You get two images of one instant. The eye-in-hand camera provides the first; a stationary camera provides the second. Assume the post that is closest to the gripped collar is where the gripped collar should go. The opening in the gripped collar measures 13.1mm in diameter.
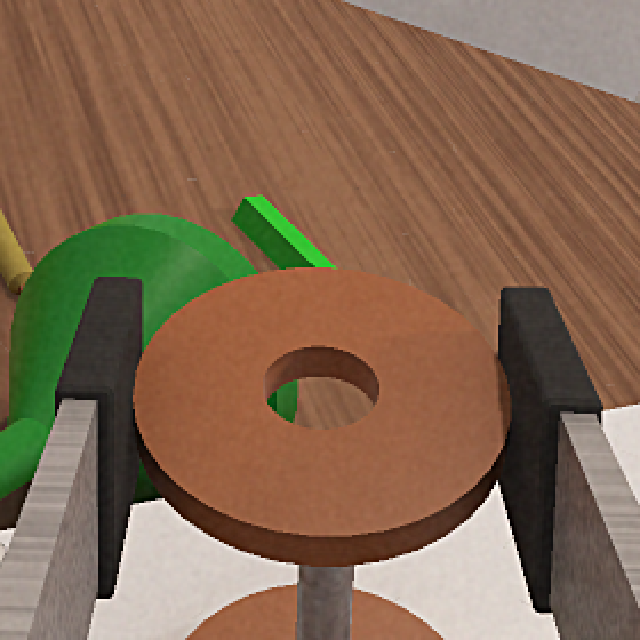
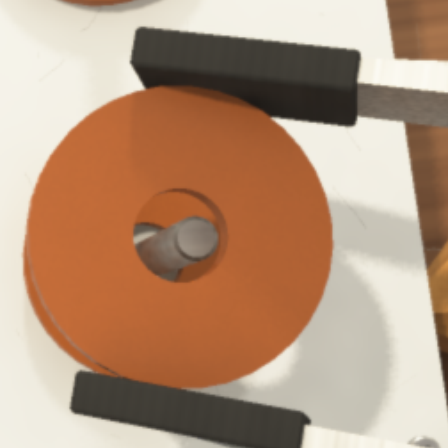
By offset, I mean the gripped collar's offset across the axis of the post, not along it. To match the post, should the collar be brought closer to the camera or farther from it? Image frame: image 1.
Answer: Closer

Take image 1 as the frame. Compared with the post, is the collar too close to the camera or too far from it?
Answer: Too far

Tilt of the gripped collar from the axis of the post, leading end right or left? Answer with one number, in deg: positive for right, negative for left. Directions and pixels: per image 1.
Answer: 1

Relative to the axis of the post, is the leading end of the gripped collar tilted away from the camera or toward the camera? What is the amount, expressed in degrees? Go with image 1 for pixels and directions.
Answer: 0°

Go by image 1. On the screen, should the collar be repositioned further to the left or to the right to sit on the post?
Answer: It should be repositioned further to the right.

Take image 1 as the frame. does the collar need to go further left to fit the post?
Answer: no
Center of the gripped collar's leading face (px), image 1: [320, 417]
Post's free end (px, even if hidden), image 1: [329, 476]
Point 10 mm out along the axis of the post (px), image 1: [332, 409]
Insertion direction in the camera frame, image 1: [0.00, 0.89, 0.46]
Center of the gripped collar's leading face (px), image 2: [174, 238]
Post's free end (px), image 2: [196, 238]
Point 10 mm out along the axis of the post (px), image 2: [211, 231]
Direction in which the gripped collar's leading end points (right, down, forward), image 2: [0.00, 0.13, 0.99]
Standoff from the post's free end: 4.9 mm
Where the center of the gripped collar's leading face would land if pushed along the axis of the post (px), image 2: [167, 241]
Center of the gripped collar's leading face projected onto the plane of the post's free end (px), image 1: [318, 449]
